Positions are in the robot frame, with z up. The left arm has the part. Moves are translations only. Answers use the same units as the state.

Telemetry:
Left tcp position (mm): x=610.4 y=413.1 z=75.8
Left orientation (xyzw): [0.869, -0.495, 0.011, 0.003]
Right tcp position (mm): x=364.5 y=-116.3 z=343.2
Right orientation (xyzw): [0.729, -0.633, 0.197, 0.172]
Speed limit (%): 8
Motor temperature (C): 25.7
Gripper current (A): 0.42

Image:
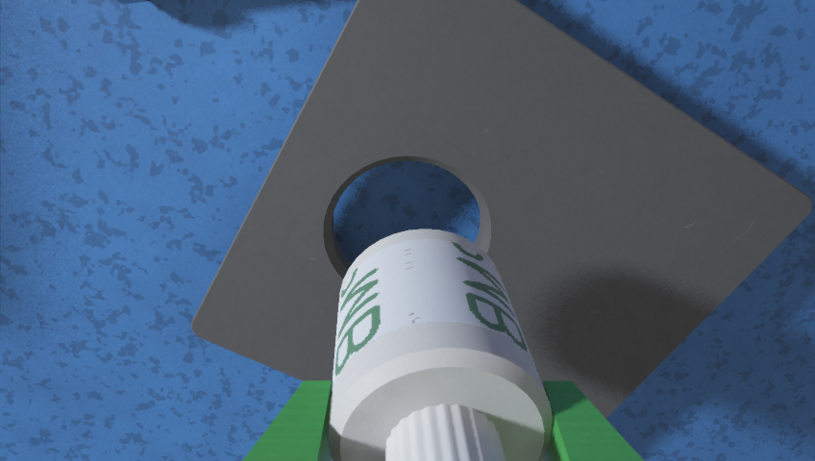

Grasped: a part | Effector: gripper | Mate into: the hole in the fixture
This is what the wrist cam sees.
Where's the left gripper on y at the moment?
413.1
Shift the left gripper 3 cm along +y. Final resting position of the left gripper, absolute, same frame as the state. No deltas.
x=610.4 y=443.1 z=75.8
